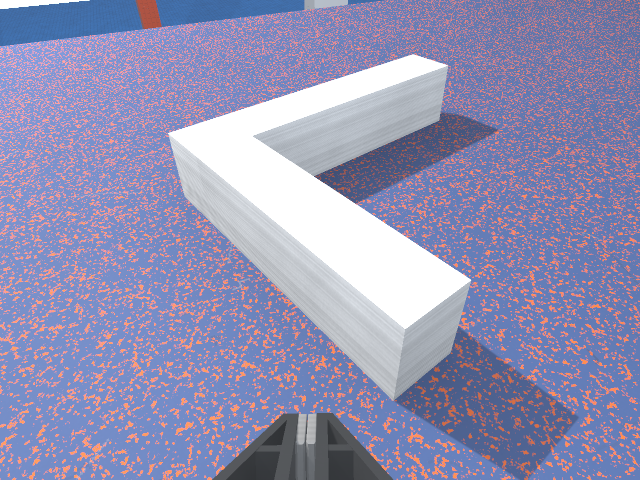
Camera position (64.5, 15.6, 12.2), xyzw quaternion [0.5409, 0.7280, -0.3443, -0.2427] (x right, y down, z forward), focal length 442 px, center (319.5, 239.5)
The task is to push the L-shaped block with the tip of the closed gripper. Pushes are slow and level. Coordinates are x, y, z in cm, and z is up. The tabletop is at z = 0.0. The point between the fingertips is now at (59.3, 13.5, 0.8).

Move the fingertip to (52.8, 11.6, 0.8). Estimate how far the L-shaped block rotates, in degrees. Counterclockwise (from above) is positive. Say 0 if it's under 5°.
9
